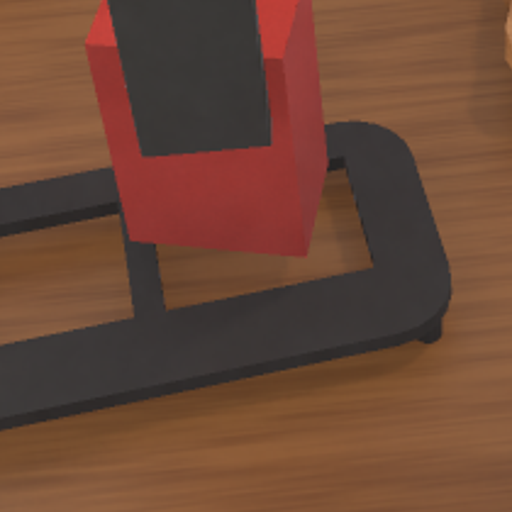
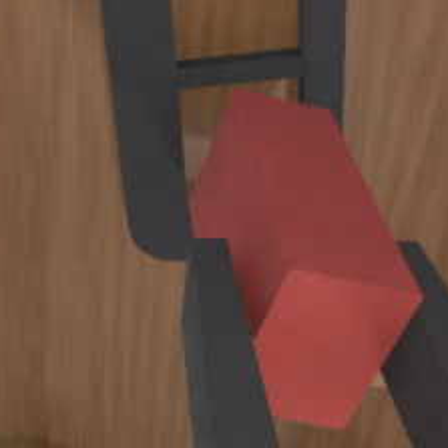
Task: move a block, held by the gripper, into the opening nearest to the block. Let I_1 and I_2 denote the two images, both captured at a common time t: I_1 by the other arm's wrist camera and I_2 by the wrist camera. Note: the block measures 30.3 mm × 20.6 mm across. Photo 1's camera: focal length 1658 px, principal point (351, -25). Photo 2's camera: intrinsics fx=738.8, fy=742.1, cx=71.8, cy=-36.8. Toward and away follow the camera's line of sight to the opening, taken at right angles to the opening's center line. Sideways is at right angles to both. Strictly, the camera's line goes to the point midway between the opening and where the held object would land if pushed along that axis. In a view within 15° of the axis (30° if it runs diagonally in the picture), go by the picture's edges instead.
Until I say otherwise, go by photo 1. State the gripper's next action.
Twist the block 21° counterclockwise, as seen from its tail end. Move the block 3.9 mm right. Then slide it straight in.
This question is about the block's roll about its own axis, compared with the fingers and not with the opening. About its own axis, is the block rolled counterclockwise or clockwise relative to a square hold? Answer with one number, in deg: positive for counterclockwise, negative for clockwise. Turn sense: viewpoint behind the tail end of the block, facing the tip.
-13
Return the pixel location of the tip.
(230, 202)
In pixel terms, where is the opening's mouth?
(258, 230)
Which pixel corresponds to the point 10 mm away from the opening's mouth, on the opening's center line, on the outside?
(252, 191)
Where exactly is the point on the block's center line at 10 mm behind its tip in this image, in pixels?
(224, 163)
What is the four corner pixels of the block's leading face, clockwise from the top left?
(160, 149), (328, 164), (306, 258), (130, 241)
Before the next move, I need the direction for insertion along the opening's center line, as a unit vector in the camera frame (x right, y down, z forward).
[0.06, 0.75, 0.65]
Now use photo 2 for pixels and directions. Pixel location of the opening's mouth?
(243, 152)
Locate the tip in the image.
(256, 157)
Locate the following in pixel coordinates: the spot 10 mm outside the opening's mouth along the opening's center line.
(253, 182)
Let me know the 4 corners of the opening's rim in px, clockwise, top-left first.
(178, 90), (302, 76), (303, 210), (189, 221)
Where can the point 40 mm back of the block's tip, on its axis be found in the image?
(305, 316)
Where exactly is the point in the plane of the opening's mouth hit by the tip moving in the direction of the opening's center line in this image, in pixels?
(249, 137)
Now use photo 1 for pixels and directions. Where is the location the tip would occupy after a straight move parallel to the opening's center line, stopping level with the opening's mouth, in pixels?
(235, 228)
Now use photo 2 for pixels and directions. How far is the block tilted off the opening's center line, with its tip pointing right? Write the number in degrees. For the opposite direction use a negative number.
1
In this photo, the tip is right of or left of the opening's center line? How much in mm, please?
right, 2.3 mm
